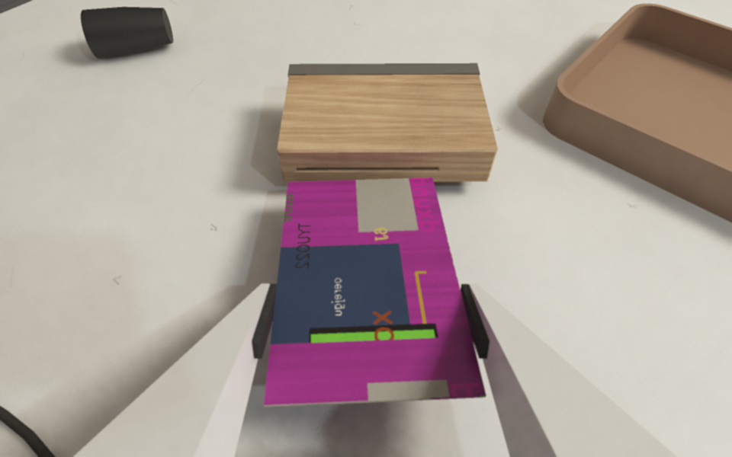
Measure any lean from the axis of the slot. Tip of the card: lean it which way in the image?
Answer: Right
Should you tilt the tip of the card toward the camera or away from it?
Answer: toward
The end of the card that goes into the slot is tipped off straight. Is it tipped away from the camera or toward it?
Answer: away
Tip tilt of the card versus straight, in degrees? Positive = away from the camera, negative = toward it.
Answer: +8°
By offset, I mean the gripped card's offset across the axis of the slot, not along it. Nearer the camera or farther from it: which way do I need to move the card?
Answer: Farther from it.
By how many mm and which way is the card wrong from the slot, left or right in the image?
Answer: 2.5 mm left
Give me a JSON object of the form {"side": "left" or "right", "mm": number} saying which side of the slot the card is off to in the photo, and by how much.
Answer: {"side": "left", "mm": 2.5}
